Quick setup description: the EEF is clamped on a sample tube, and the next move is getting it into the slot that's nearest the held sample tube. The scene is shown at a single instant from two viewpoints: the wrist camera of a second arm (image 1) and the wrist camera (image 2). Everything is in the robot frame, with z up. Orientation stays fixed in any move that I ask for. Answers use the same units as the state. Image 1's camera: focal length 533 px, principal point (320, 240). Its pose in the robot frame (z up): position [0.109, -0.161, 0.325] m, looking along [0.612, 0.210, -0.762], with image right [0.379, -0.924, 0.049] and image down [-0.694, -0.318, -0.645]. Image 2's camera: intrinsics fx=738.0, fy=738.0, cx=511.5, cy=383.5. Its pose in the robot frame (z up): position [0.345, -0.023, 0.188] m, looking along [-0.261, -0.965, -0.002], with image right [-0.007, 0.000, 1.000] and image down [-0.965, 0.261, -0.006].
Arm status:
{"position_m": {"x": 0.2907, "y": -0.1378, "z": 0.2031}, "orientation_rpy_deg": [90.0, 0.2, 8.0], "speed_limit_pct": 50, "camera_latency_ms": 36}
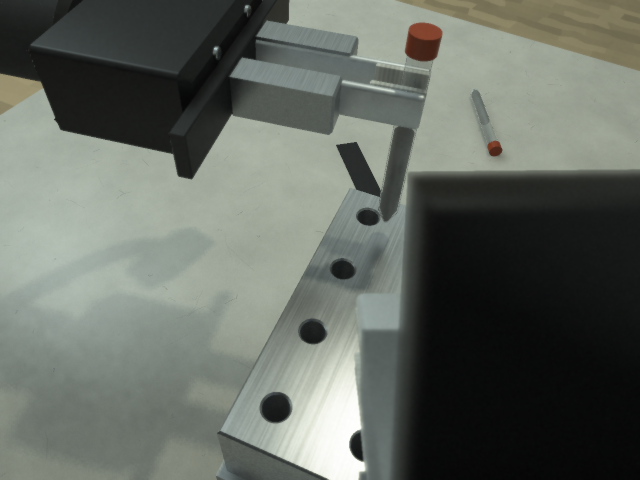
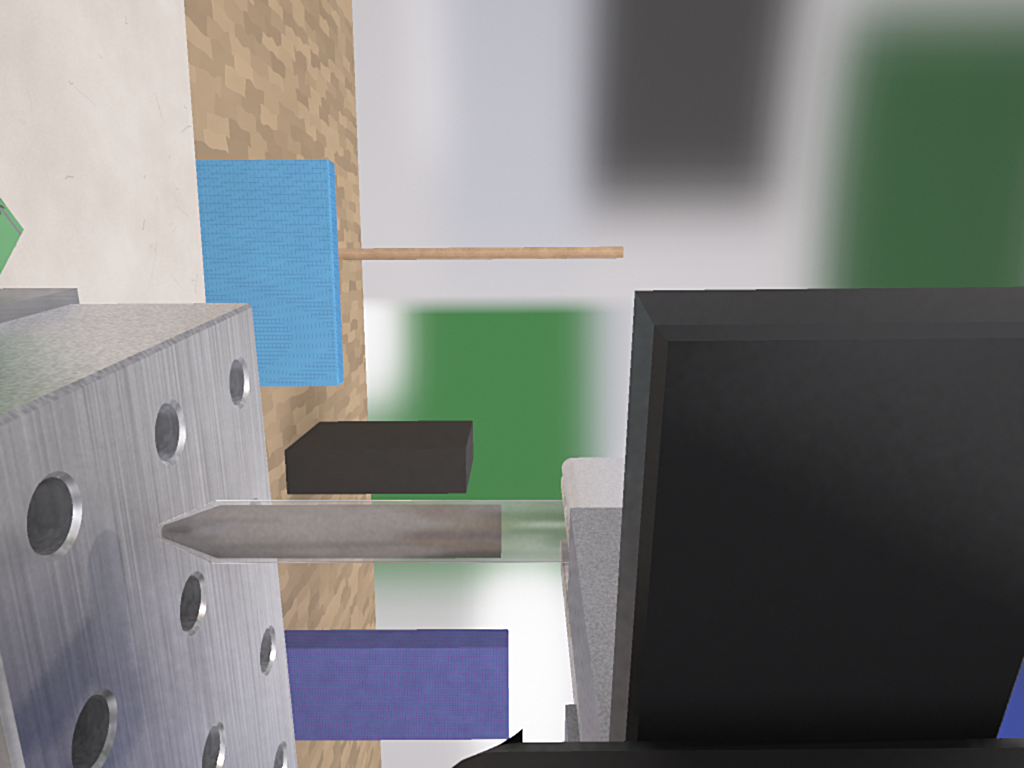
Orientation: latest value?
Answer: [90.0, 0.2, 8.0]

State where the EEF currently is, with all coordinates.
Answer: {"x": 0.2907, "y": -0.1378, "z": 0.2031}

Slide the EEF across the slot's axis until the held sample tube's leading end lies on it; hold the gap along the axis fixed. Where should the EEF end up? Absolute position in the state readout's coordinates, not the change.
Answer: {"x": 0.2985, "y": -0.1272, "z": 0.2031}
